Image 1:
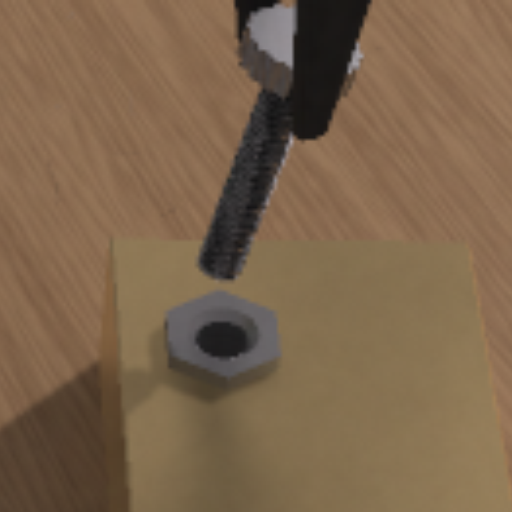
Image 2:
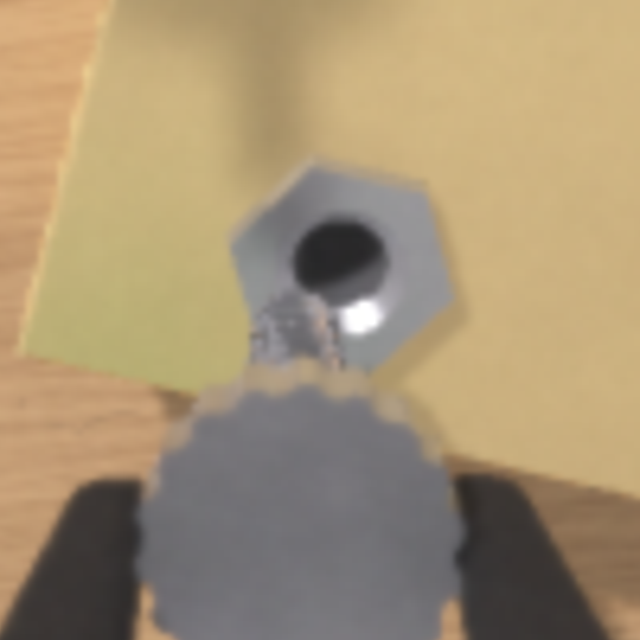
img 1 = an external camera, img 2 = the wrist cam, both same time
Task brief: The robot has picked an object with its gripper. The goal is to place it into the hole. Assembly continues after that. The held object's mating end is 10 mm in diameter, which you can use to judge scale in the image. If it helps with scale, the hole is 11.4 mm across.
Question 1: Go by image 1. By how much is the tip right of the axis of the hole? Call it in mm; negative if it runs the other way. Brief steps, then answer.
Tip at (218, 267), hole at (223, 333)
Gap along the axis ≈ 13.3 mm
Pushed straight in, it lands at (212, 314)
Its miss has a component of 13.4 px left
Scale that way ≈ 4.71 px/mm
Offset = 13.4 / 4.71 = 2.8 mm
Final answer: -2.8
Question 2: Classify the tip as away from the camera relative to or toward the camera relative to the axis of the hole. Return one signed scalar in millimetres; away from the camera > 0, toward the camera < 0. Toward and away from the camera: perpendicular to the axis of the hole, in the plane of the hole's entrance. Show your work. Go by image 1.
Image 1: tip at (218, 267), hole at (223, 333)
Image 2: tip at (295, 334), hole at (341, 272)
Let g be the gap along the axis, d the offset away from image 1's camera, and s the offset to the right in image 1
s ≈ -2.8 mm
In image 1 it looks 13.2 mm out along the axis: 0.73 g + 0.68 d = 13.2
In image 2 it looks 5.7 mm out along the axis: 0.46 g - 0.48 d - 0.74 s = 5.7
Solving: g = 13.3 mm, d = 5.2 mm
Final answer: +5.2
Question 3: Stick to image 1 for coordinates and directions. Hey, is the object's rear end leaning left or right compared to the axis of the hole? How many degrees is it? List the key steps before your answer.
Tip at (218, 267)
30 mm back along its center line: (263, 150)
If it were straight, that would be at (232, 156)
The difference has a component of 30.0 px right
At about 4.95 px/mm, that's 30.0 / 4.95 = 6.1 mm
Its rear end leans asin(6.1 / 30) = 12° that way, so its tip points left
Final answer: right, 12°
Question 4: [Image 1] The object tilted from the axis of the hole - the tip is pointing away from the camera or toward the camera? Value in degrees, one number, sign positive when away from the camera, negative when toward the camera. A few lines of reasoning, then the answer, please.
If it were straight, the object would be seen about 48° from end-on
It's seen about 57° from end-on
Its rear end leans 57 - 48 = 9° away from the camera, so its tip points toward the camera
Final answer: -9
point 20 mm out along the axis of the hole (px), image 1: (232, 262)
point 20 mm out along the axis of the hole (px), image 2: (356, 363)
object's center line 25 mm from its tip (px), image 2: (297, 410)
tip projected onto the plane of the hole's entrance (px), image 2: (290, 276)
